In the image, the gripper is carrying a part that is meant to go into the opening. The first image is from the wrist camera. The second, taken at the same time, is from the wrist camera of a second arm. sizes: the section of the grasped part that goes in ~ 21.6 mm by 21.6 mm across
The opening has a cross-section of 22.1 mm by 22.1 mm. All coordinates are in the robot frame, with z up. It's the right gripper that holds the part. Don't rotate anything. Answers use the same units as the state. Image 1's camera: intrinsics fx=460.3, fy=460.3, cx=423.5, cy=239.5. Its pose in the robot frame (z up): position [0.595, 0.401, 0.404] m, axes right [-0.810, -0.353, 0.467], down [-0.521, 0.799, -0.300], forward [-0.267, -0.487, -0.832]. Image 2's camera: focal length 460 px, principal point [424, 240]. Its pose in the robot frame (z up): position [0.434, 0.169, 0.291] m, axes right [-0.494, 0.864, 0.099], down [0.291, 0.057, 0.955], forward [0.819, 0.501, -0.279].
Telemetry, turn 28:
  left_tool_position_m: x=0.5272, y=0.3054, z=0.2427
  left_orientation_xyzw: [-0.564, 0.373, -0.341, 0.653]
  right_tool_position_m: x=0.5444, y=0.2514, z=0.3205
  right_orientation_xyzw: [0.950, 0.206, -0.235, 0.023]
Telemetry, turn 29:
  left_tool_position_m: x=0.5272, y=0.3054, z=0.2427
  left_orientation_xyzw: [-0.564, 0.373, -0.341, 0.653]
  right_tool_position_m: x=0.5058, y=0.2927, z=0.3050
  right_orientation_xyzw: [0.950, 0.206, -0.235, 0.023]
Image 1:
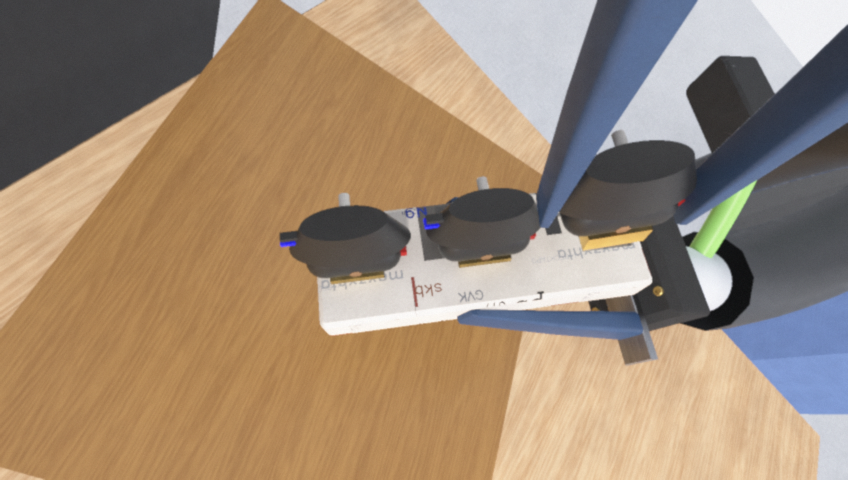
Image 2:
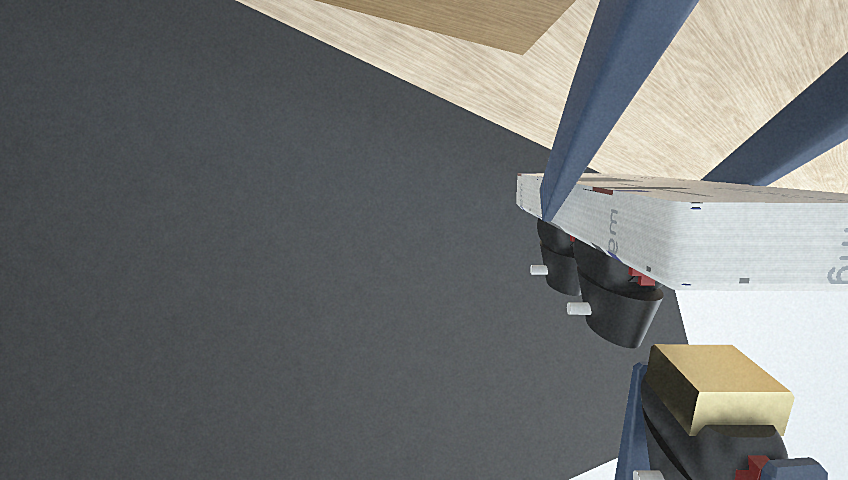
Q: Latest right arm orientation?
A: [0.950, 0.206, -0.235, 0.023]

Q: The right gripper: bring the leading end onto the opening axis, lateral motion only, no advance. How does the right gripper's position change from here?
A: x=-0.0044, y=-0.0126, z=0.0042
